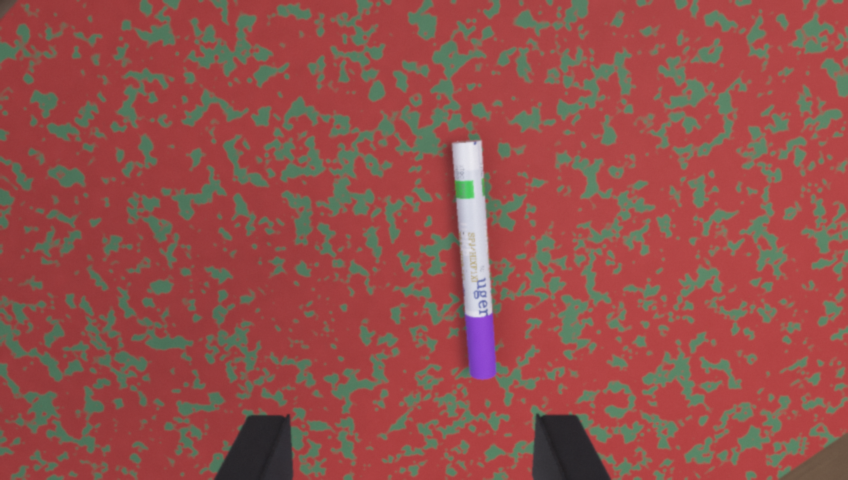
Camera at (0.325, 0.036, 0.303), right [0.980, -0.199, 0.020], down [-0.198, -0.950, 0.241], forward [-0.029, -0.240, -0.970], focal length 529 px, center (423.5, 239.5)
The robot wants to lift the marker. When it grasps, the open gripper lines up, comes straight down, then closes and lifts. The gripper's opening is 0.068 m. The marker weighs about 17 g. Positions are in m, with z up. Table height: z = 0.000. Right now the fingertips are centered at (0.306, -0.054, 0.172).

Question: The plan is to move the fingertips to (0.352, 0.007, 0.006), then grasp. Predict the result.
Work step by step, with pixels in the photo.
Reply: Open fingertips: (411, 149) and (533, 150)
Their height above the table: 0.006 m
Way in: clear.
The fingers overlap it by 0.010 m from their tips.
Width at the pads: 0.016 m
Once gripped, the pads press on it head-on.
Weight: about 17 g
Center of mass: (475, 264), 0.065 m horizontally from the middle of where it's gripped
The pads can hold that.
Answer: It's held firmly, and lifts cleanly.

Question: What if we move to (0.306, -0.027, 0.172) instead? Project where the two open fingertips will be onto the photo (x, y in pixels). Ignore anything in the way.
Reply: (265, 357) and (518, 357)

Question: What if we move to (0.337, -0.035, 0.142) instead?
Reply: (389, 319) and (597, 319)

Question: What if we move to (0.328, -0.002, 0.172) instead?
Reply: (323, 254) and (588, 256)

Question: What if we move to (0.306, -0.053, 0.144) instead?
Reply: (309, 389) and (514, 389)

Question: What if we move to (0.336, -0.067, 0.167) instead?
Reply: (406, 451) and (635, 450)

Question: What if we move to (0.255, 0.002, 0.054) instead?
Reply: (211, 211) and (356, 211)

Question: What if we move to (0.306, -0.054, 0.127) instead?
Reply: (318, 368) and (504, 368)

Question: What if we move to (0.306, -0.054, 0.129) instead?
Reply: (318, 371) and (507, 371)
